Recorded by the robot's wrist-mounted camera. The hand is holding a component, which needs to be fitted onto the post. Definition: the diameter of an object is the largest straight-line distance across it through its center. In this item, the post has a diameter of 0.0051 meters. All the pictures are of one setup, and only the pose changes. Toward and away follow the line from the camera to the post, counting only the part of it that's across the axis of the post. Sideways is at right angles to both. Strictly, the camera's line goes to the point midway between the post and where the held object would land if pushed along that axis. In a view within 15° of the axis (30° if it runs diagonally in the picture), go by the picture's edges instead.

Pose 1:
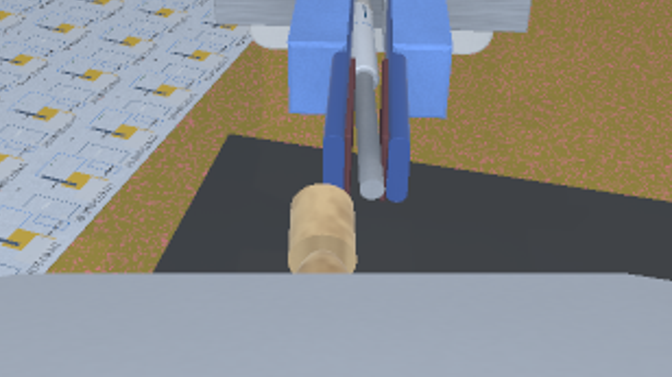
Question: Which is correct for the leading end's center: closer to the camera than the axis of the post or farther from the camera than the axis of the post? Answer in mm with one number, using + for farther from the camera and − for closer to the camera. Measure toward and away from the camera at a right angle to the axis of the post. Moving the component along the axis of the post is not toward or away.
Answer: -3.5

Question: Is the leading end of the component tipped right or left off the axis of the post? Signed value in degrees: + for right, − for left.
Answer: 0

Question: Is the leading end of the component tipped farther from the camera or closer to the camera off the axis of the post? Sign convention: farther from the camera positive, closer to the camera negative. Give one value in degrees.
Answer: 0

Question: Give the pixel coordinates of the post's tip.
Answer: (372, 189)

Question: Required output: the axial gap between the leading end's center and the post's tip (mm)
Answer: 10.2 mm

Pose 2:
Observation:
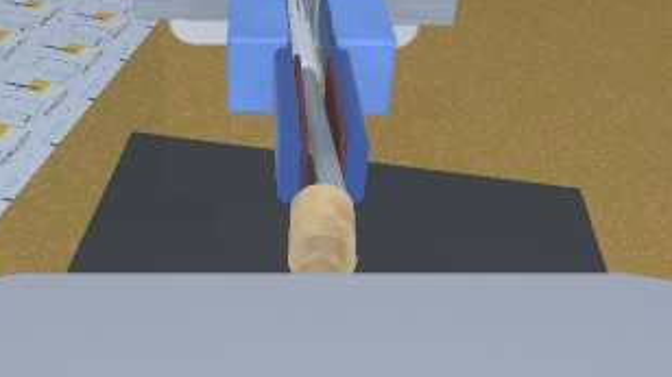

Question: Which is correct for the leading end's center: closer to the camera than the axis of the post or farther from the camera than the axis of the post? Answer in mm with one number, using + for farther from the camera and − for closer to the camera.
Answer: -0.6

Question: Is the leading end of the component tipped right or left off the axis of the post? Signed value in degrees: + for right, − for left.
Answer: 7

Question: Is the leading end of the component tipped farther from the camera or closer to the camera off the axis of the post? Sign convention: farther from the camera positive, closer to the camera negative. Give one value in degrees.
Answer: 2

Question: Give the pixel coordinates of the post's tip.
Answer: (333, 190)

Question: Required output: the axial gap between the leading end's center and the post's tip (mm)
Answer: 5.3 mm

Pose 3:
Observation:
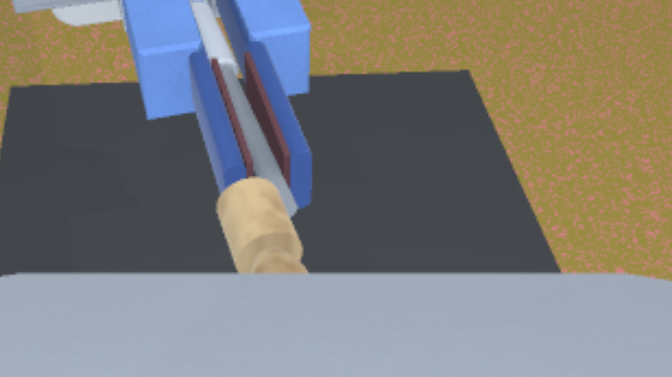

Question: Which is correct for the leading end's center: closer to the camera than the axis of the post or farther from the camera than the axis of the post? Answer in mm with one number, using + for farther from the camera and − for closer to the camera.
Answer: -9.5

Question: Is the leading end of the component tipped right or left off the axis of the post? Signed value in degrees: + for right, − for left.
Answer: 1

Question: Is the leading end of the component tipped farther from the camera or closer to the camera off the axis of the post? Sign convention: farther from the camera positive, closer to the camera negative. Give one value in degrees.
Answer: 5

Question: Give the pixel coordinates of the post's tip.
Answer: (285, 210)

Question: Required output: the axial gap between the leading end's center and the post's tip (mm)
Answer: 2.0 mm

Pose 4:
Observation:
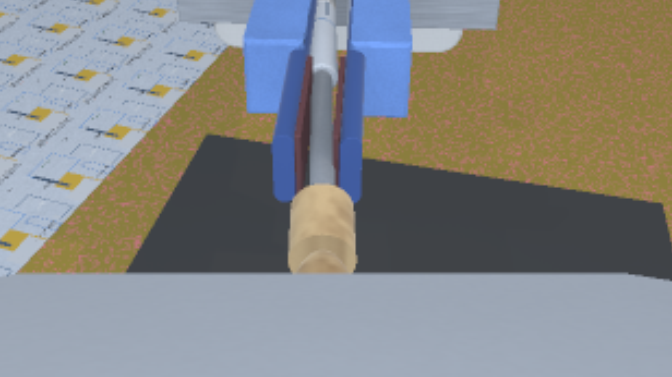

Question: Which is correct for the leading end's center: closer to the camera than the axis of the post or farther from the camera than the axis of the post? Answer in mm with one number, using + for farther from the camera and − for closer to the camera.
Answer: -0.1

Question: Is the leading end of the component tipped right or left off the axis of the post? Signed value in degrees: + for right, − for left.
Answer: 0

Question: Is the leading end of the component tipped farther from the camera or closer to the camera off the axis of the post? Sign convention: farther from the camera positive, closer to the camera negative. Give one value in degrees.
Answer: 0

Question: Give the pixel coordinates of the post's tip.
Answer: (322, 191)

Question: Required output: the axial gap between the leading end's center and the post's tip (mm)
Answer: 5.7 mm

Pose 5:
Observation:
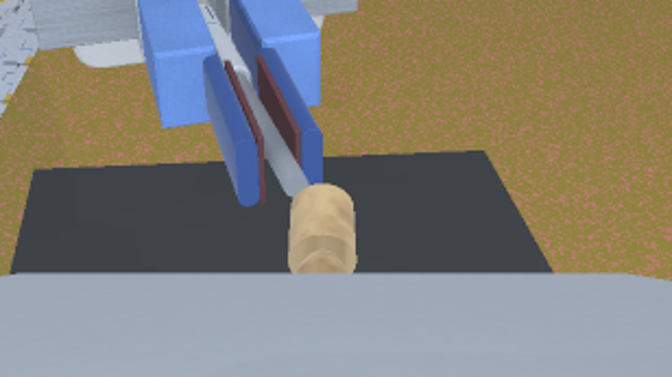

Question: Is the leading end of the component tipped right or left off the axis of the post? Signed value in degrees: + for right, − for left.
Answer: 18

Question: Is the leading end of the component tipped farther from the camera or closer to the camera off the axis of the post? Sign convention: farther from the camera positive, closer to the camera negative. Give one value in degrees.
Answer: 8

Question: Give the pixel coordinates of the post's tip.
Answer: (296, 186)

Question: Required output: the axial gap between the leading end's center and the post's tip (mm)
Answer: 8.8 mm

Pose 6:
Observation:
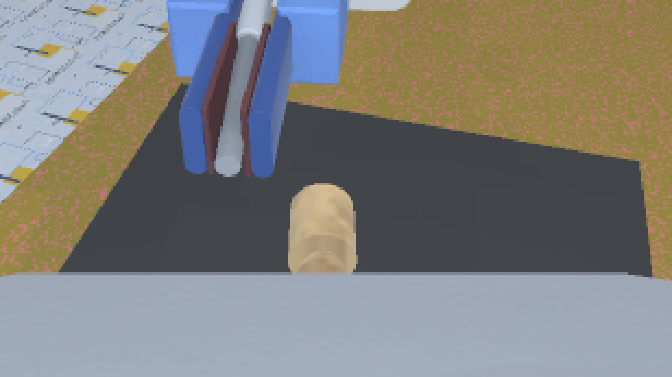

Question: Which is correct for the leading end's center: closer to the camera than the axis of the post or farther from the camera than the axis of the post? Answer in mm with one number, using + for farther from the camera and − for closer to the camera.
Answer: 3.5

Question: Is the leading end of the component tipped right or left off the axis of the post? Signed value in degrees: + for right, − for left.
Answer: -1

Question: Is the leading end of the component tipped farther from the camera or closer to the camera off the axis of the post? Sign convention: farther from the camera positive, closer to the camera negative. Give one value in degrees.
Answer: 4

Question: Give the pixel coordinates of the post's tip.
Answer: (227, 166)

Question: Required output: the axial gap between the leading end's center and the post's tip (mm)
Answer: 5.6 mm

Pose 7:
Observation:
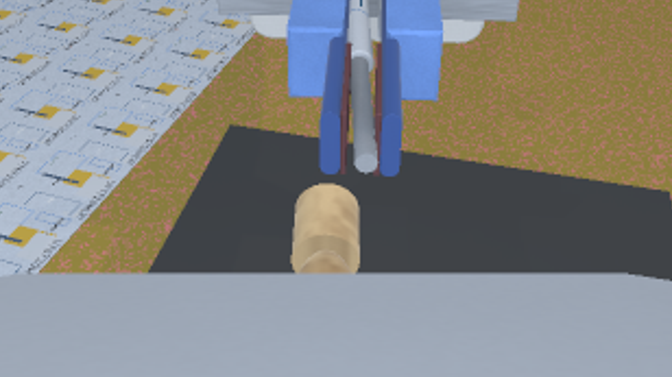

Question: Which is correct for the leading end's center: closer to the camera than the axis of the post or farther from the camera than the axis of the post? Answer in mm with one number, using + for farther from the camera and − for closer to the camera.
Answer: -5.6

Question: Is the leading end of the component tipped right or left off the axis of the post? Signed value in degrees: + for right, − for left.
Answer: 1

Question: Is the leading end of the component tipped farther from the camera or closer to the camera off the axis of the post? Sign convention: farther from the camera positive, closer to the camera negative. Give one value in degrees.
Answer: 0

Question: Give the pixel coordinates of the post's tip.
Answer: (366, 163)

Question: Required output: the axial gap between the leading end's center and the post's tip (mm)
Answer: 22.9 mm

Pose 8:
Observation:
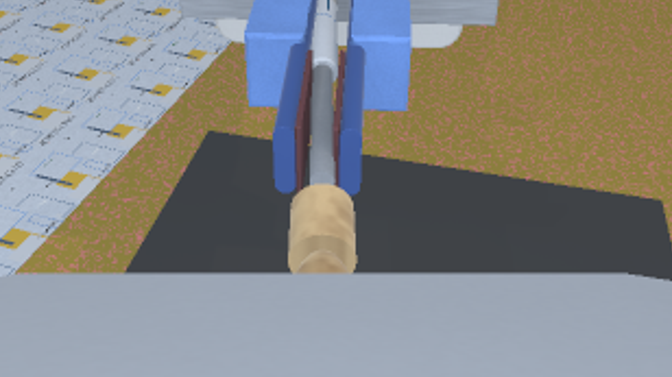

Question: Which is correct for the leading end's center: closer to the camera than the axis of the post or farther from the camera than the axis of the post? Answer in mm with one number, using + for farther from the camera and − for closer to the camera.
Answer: 0.0

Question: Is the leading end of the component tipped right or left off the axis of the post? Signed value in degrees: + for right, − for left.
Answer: 0

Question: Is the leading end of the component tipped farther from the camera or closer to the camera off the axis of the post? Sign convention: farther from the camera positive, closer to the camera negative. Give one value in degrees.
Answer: 0

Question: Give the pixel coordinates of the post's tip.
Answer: (322, 181)

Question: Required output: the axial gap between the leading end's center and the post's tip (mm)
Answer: 8.7 mm
